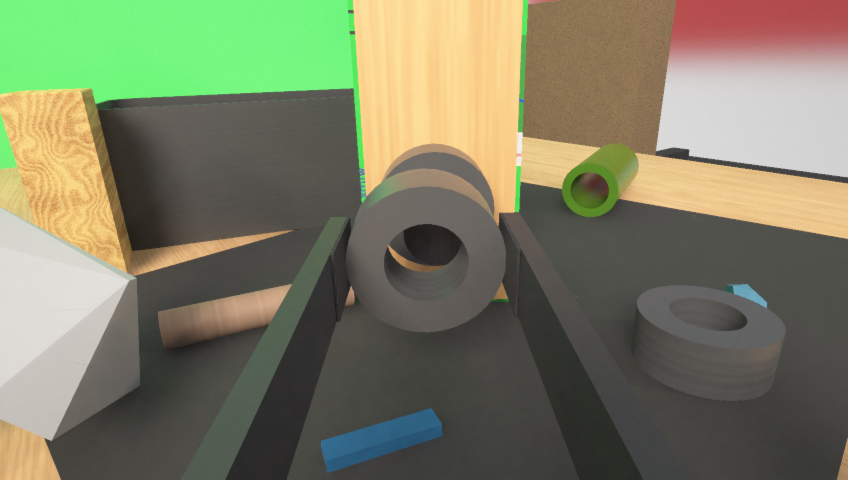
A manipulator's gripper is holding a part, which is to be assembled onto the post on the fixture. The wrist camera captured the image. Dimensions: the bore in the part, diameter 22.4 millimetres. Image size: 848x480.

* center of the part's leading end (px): x=424, y=237
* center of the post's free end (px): x=437, y=233
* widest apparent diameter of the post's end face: 67 px
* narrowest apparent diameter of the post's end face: 63 px
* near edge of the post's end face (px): x=435, y=201
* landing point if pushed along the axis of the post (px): x=424, y=231
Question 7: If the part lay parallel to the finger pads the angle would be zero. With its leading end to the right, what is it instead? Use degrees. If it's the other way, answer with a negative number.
-1.0
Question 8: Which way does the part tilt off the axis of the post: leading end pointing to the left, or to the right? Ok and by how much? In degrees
1.0° left
